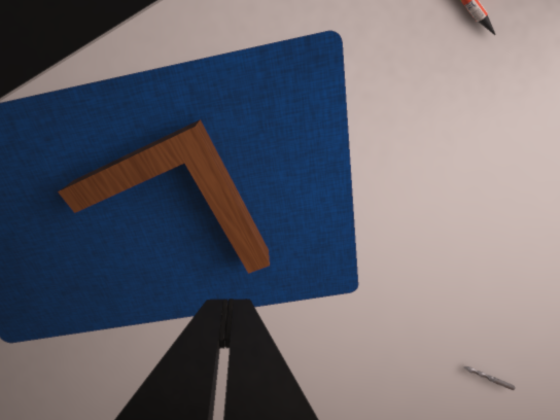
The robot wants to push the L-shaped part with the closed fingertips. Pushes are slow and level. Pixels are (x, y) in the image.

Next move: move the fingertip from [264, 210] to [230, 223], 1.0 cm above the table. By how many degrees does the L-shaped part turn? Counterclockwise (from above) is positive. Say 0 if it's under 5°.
-17

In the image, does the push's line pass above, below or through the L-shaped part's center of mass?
Below it

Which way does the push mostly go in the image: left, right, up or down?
left
